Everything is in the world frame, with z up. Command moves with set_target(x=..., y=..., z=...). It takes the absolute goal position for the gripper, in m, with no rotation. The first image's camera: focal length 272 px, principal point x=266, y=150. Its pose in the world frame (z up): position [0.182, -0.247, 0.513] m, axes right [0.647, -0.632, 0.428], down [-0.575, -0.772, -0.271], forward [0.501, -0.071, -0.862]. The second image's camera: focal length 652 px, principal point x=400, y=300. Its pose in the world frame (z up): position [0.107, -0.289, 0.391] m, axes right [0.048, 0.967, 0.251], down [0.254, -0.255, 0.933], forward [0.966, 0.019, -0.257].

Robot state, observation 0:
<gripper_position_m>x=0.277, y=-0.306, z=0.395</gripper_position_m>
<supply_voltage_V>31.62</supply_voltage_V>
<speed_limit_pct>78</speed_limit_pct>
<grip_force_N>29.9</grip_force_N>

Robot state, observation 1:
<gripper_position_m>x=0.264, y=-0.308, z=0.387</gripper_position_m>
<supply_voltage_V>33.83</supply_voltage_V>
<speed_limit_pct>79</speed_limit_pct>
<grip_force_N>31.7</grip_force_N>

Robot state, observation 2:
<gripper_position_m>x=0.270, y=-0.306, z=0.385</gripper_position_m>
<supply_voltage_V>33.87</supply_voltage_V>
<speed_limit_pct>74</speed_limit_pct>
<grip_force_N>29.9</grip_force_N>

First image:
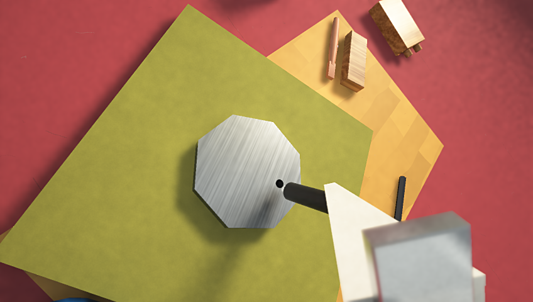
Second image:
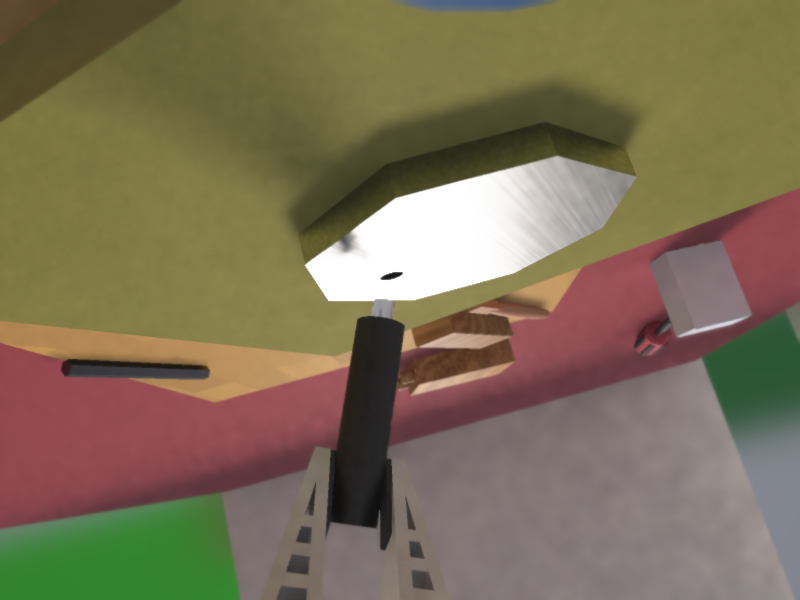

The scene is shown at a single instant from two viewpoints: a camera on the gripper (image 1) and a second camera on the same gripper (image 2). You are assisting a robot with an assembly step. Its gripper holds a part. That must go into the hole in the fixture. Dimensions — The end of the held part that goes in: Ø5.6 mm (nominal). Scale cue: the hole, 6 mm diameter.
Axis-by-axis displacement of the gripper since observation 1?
x=0.006, y=0.002, z=-0.002

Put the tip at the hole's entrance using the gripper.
set_target(x=0.274, y=-0.302, z=0.378)

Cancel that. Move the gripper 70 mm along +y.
set_target(x=0.270, y=-0.236, z=0.385)
